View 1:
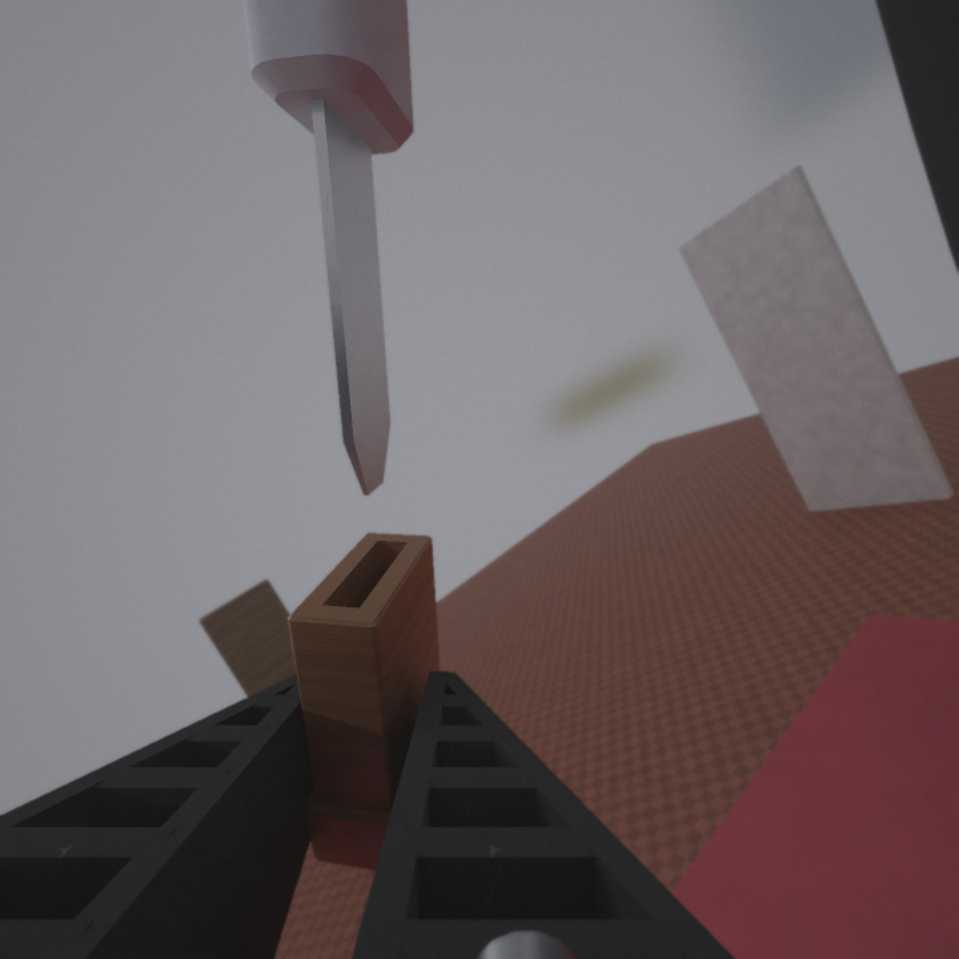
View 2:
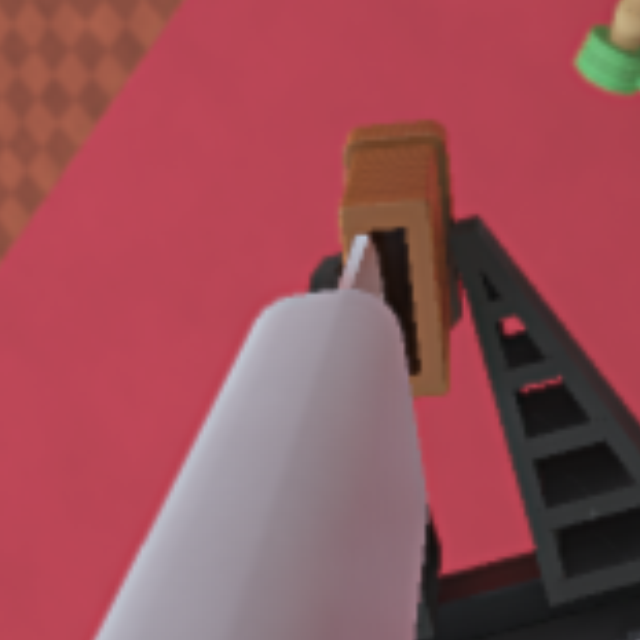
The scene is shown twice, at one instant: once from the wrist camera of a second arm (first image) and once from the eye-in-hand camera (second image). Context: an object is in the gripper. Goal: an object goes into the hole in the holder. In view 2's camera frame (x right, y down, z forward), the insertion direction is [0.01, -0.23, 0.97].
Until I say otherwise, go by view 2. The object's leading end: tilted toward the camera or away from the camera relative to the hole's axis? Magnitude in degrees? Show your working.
If it were straight, the object would be seen about 19° from end-on
It's seen about 16° from end-on
Its tail end leans 19 - 16 = 3° toward the camera, so its leading end points away from the camera
Answer: 3° away
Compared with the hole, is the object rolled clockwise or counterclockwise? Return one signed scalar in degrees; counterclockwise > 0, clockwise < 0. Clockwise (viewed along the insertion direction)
3
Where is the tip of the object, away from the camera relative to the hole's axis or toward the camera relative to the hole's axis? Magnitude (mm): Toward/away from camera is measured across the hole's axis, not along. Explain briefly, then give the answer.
View 2: leading end at [378, 283], hole at [394, 303]
View 1: leading end at [373, 488], hole at [369, 570]
Let g be the gap along the axis, d the offset away from view 2's camera, and s the offset to the right in view 2
s ≈ -2.1 mm
In view 2 it looks -2.0 mm out along the axis: 0.33 g + 0.94 d + 0.02 s = -2.0
In view 1 it looks 11.0 mm out along the axis: 0.89 g - 0.35 d - 0.28 s = 11.0
Solving: g = 9.6 mm, d = -5.4 mm
Answer: 5.4 mm toward
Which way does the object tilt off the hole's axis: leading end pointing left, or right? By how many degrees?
1° right
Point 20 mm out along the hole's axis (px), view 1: [355, 423]
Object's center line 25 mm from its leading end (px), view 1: [358, 299]
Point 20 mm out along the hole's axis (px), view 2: [385, 364]
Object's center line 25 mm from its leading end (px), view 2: [360, 350]
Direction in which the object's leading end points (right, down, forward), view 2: [0.02, -0.18, 0.98]
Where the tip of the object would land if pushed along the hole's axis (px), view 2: [382, 257]
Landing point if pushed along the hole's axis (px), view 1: [379, 551]
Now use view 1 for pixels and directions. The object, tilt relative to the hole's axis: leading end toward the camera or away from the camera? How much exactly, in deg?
3° toward
